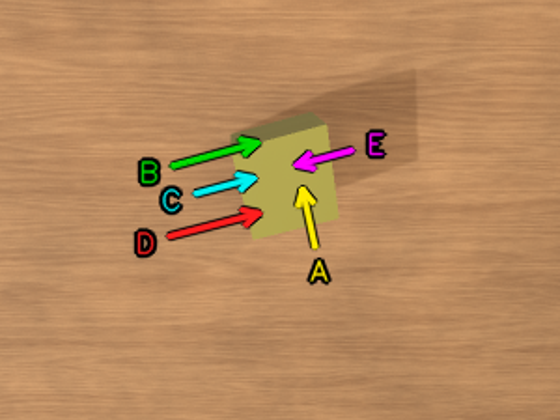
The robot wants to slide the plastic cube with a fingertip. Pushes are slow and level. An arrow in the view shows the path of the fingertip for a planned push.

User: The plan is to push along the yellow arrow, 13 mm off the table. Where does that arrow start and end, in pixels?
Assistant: From [314, 246] to [302, 189]

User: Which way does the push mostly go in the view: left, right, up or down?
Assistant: up

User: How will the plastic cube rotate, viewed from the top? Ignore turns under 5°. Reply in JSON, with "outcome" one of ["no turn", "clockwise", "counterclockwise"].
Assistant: {"outcome": "counterclockwise"}
